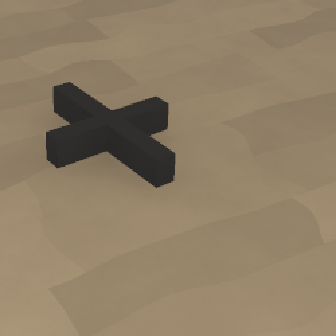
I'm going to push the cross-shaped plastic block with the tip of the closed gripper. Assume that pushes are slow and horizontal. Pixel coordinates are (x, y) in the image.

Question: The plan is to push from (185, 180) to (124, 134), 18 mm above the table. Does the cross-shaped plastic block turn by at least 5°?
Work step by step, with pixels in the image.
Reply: In the image, it goes mostly left.
The center of mass is at (109, 130). Projected to the push's height, it's at (109, 122).
The push's line passes through the center of mass.
Pushing left, through the center of mass, slides it with almost no turn.
Answer: No.
